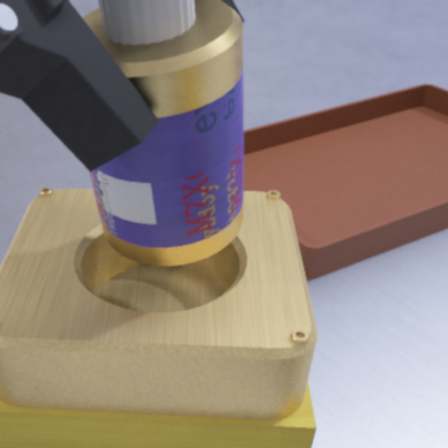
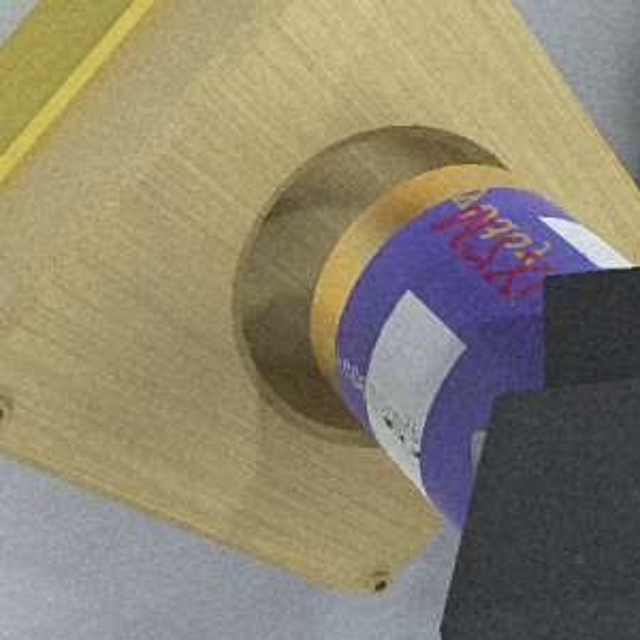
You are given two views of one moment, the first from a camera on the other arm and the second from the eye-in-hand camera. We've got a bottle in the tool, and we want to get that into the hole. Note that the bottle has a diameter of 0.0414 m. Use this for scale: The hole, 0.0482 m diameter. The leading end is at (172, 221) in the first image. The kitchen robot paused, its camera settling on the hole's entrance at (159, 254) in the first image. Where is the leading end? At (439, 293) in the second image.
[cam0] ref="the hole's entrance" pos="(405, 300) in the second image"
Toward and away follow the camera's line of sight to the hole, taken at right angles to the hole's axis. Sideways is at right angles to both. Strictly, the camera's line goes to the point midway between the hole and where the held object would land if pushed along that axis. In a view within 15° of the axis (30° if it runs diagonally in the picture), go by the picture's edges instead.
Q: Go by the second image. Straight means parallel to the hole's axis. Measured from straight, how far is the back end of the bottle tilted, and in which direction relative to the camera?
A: 7°, away from the camera
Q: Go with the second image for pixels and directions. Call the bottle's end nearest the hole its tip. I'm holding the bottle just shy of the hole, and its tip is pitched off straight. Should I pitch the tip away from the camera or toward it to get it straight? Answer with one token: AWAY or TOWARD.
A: AWAY
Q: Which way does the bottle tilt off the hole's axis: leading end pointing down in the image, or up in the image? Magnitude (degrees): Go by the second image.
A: up, 5°
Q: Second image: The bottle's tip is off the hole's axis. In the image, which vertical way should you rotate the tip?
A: Down
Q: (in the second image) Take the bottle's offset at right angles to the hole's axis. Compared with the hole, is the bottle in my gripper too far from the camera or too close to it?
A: It's too close to the camera.
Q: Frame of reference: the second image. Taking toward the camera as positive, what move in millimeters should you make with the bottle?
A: -3.1 mm
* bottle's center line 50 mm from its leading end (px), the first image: (152, 57)
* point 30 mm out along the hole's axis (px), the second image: (513, 384)
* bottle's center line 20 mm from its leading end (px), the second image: (517, 368)
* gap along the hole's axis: 9.8 mm
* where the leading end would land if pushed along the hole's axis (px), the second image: (406, 269)
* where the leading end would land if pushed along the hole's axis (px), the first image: (172, 248)
